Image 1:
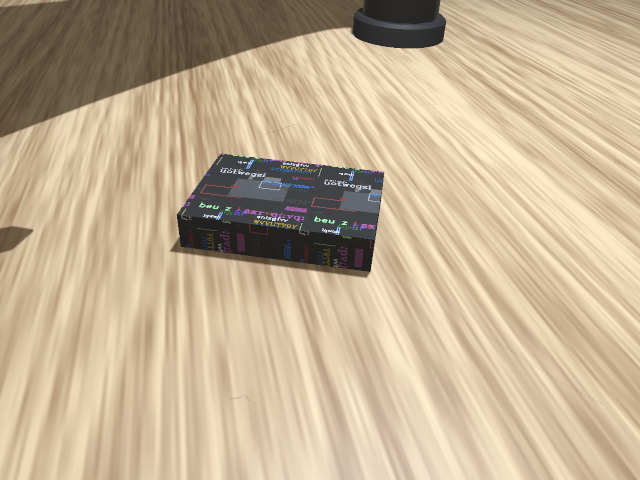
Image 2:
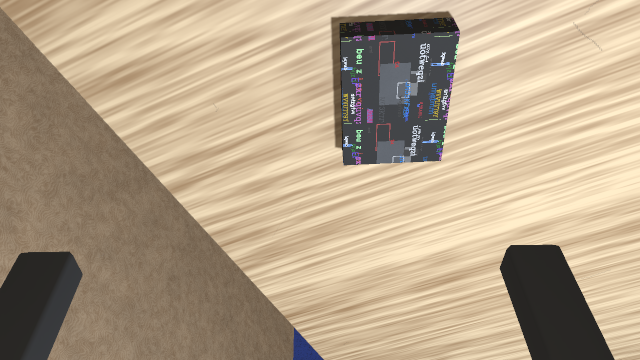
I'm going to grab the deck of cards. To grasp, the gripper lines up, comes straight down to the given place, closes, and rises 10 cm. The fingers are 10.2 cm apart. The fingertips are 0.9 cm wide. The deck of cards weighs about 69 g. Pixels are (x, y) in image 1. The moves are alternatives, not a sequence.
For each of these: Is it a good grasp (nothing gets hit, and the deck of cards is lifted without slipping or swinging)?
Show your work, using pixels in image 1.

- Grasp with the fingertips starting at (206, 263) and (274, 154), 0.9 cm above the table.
Way in: clear.
The fingers overlap it by 0.8 cm from their tips.
Width at the pads: 6.0 cm
Once gripped, the pads press on it head-on.
Weight: about 69 g
Center of mass: (288, 207), 2.1 cm horizontally from the middle of where it's gripped
The pads can hold that.
Answer: Yes

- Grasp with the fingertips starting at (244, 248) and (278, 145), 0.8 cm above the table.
Way in: clear.
The fingers overlap it by 0.9 cm from their tips.
Width at the pads: 6.1 cm
Once gripped, the pads press on it about 10° from head-on.
Weight: about 69 g
Center of mass: (288, 207), 1.4 cm horizontally from the middle of where it's gripped
The pads can hold that.
Answer: Yes

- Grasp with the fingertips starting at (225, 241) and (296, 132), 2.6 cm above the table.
Way in: clear.
Between the pads: nothing. They close 0.9 cm short of it.
Answer: No
